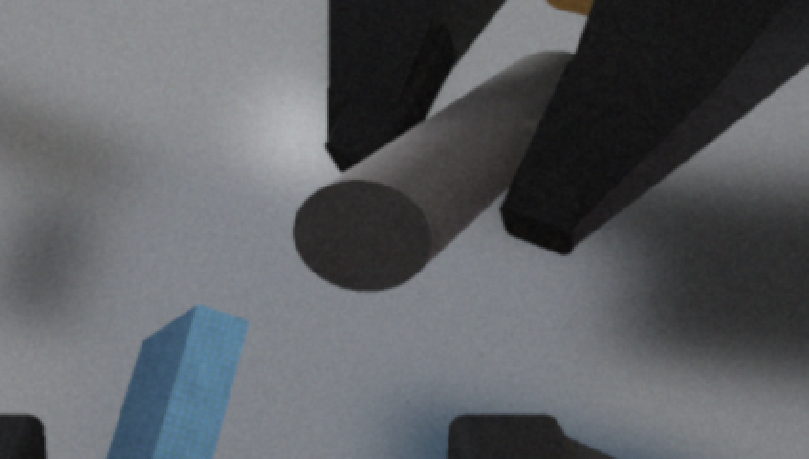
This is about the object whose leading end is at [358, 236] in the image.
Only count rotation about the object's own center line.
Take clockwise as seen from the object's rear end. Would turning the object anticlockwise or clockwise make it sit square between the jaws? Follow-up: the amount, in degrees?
31° anticlockwise
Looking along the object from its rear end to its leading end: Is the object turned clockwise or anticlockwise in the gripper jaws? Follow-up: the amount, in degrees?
31° clockwise
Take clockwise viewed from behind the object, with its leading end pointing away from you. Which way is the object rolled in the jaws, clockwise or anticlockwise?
clockwise
